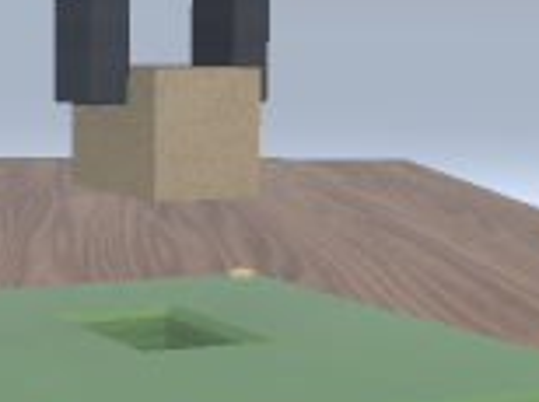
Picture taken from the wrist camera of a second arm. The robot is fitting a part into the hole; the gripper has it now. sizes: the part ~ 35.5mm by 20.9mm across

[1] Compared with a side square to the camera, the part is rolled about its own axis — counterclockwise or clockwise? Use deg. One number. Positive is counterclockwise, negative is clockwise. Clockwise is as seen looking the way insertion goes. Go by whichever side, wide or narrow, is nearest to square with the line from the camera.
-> +28
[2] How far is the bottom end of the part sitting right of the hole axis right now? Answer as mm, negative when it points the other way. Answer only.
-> 0.0
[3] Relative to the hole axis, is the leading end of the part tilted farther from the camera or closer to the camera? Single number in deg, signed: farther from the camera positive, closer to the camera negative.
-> 0
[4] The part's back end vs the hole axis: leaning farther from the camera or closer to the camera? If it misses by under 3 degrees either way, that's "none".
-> none
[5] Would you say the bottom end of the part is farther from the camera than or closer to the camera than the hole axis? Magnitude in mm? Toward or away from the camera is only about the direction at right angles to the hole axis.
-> Unclear from this view: probably between 9.0 mm closer and 7.0 mm farther. A closer look or another angle would help.
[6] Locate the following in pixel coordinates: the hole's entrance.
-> [158, 326]
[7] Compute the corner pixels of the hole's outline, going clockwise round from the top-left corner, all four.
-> [63, 314], [166, 307], [262, 339], [149, 349]
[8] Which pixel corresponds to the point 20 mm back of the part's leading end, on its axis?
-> [162, 82]
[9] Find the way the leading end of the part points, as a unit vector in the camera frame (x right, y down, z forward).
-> [0.00, 0.98, 0.22]
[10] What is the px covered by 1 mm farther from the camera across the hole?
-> 1.0
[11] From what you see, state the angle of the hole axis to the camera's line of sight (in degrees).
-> 79 degrees
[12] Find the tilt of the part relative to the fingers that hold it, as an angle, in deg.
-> 0 degrees
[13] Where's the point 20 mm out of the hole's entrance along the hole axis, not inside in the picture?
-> [160, 222]
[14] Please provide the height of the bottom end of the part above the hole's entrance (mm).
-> 26.0 mm
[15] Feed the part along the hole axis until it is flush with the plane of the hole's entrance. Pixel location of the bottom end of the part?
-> [158, 326]
